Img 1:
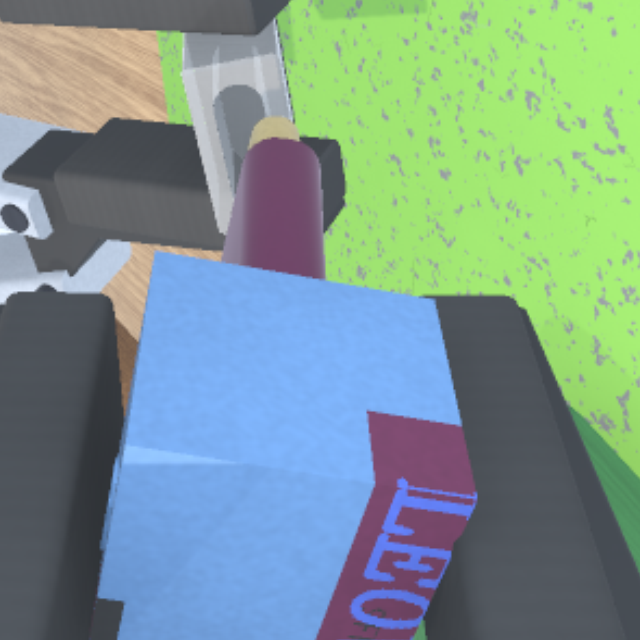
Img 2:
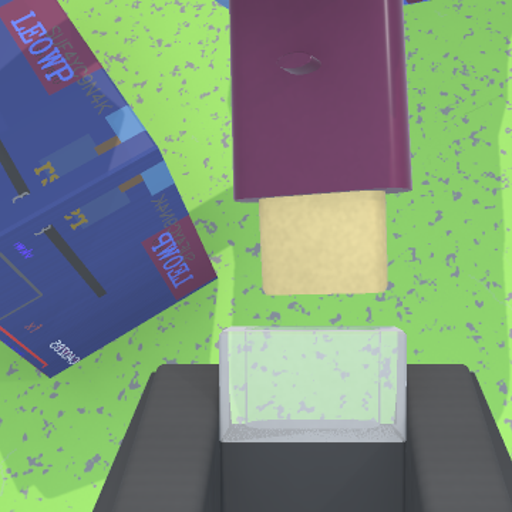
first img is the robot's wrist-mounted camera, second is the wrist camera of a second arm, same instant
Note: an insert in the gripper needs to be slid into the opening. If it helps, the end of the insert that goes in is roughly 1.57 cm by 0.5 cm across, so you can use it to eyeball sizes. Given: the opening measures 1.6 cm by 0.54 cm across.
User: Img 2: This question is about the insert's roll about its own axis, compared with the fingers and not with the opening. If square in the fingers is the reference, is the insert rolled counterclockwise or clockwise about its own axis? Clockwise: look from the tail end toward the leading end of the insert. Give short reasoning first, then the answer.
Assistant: Across its leading end, its midline runs from [268, 294] to [383, 291]
Square in the fingers, that would run from [264, 294] to [385, 291]
So it's rolled about 11° clockwise
Answer: Clockwise

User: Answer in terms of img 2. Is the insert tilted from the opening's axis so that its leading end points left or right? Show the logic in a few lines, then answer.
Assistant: Leading end at [323, 293]
30 mm back along its center line: [314, 31]
If it were straight, that would be at [324, 34]
The difference has a component of 9.9 px left
At about 8.66 px/mm, that's 9.9 / 8.66 = 1.1 mm
Its tail end leans asin(1.1 / 30) = 2° that way, so its leading end points right
Answer: Right

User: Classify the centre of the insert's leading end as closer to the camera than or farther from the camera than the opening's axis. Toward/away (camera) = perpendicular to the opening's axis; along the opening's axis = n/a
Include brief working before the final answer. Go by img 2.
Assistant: Img 2: leading end at [323, 293], opening at [312, 328]
Img 1: leading end at [264, 178], opening at [247, 150]
Let g be the gap along the axis, d the offset away from img 2's camera, and s the offset to the right in img 2
s ≈ 1.3 mm
In img 2 it looks 4.2 mm out along the axis: 1.0 g + 0.06 d = 4.2
In img 1 it looks 1.7 mm across the axis (right is positive): 0.99 d + 0.12 s = 1.7
Solving: g = 4.1 mm, d = 1.6 mm
Answer: Farther

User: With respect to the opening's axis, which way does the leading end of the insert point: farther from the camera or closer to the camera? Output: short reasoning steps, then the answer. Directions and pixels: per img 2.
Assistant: Leading end at [323, 293]
30 mm back along its center line: [314, 31]
If it were straight, that would be at [324, 34]
The difference has a component of 3.5 px closer to the camera
At about 3.11 px/mm, that's 3.5 / 3.11 = 1.1 mm
Its tail end leans asin(1.1 / 30) = 2° that way, so its leading end points farther from the camera
Answer: Farther

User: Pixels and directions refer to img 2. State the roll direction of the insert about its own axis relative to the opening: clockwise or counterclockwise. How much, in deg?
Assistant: Clockwise, 22°

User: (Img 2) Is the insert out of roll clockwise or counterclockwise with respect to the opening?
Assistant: Clockwise

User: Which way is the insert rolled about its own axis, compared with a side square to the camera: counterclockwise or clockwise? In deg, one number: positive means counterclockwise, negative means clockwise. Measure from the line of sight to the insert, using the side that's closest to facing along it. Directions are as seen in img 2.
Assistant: -21
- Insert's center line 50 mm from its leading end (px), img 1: [263, 540]
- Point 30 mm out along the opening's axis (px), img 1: [257, 324]
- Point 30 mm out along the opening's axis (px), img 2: [312, 67]
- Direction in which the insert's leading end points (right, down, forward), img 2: [0.04, 0.99, 0.12]
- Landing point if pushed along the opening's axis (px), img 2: [323, 327]
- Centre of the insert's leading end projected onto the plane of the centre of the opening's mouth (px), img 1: [263, 158]
